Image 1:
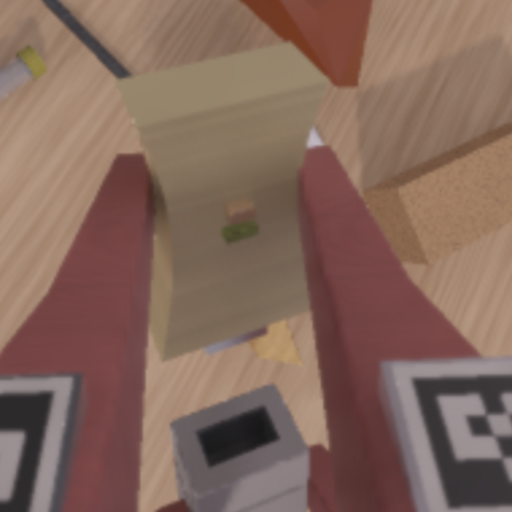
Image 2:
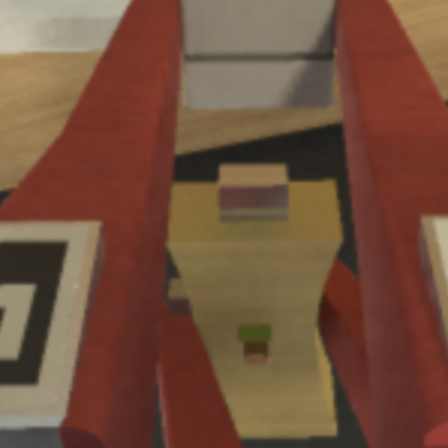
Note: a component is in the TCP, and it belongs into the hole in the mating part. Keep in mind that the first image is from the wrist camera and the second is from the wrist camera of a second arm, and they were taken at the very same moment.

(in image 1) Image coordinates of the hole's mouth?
[237, 435]
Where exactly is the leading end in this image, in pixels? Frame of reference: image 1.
[232, 334]
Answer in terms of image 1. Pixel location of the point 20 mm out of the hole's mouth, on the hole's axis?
[234, 364]
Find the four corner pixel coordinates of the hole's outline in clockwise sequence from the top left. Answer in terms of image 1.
[198, 432], [263, 407], [277, 437], [210, 464]
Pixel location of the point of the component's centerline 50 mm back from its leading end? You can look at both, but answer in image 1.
[221, 113]
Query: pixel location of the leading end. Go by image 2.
[253, 175]
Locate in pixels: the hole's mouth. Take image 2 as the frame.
[259, 78]
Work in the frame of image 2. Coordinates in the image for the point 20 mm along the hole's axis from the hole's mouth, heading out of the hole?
[260, 175]
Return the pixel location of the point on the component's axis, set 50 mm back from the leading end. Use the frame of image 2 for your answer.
[256, 378]
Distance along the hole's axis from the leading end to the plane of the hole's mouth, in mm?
23 mm
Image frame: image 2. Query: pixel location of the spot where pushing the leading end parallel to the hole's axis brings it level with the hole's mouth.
[251, 64]
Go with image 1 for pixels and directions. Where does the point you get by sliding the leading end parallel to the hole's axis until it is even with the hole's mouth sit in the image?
[236, 416]
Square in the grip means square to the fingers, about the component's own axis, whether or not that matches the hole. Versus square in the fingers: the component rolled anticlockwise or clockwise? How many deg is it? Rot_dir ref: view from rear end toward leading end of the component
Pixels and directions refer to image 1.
Anticlockwise, 20 degrees
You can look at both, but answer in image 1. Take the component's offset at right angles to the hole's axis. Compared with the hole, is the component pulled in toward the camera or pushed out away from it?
Pushed out
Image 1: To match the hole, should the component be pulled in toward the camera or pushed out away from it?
Pulled in
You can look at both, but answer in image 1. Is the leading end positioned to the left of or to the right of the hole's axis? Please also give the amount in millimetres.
0 mm
